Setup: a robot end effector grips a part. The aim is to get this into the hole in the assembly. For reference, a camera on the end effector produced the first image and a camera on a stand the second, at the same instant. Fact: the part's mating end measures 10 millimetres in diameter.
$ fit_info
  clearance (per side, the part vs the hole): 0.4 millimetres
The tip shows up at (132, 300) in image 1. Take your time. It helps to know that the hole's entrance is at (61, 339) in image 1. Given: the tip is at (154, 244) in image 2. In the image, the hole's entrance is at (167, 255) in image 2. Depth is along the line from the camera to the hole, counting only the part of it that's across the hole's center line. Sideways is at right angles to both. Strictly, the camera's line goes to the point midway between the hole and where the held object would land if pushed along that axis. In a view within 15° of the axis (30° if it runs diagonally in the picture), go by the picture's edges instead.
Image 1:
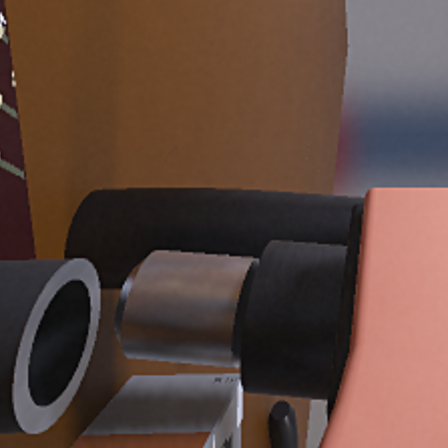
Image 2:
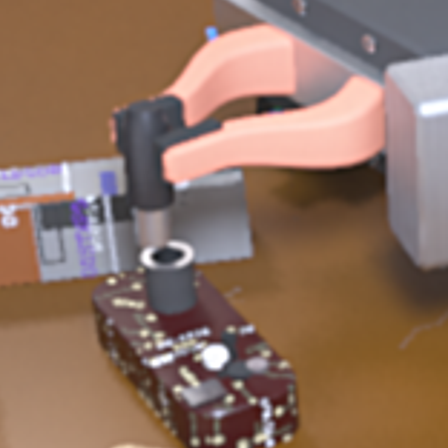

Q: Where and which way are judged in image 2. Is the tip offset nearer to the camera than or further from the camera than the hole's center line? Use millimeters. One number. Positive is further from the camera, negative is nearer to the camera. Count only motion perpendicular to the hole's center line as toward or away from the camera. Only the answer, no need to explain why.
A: -2.3
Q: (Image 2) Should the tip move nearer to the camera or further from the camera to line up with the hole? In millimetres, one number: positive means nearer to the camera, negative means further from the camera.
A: -2.3
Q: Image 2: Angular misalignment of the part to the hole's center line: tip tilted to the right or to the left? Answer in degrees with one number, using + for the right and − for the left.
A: -3
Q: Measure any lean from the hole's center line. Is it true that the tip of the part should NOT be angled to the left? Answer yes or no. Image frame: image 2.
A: yes
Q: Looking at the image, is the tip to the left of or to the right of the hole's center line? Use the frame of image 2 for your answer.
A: left
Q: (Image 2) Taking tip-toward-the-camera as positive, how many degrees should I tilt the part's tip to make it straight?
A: -5 degrees
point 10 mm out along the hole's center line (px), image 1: (162, 337)
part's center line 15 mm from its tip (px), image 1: (271, 312)
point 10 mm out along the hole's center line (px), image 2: (163, 225)
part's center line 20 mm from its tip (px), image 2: (149, 180)
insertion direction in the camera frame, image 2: [0.03, 0.81, 0.59]
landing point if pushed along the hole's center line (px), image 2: (156, 261)
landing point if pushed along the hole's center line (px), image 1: (82, 301)
